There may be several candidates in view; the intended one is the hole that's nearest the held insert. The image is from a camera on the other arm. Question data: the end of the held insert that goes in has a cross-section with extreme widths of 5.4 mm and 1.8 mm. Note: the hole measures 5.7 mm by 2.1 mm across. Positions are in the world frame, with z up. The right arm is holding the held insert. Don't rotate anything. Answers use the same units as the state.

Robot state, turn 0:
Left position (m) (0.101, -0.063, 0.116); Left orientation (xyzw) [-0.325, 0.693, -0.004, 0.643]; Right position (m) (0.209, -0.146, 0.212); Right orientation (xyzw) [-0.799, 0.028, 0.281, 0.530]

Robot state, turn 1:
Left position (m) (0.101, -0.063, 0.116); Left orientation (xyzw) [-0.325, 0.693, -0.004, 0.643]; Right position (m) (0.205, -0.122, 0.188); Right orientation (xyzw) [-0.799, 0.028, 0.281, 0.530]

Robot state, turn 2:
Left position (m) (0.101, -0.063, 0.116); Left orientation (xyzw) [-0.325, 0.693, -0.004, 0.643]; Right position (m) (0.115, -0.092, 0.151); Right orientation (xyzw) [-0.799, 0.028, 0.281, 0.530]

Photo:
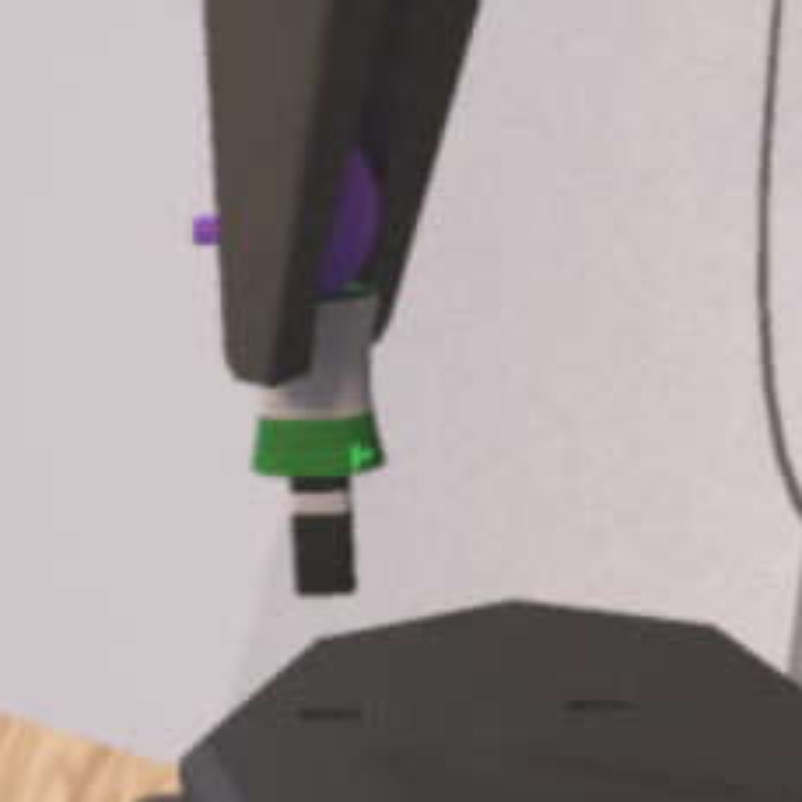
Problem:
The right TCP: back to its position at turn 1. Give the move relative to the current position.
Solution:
(0.090, -0.030, 0.037)
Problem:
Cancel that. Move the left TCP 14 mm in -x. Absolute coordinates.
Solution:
(0.087, -0.063, 0.116)
